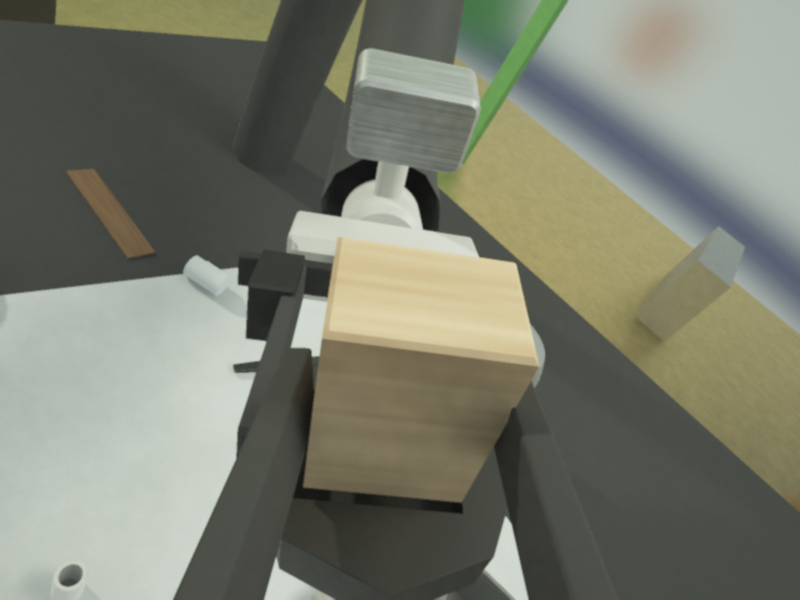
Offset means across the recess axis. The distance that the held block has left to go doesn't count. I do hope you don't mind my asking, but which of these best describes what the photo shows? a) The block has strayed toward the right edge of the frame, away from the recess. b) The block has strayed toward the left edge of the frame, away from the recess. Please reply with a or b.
a
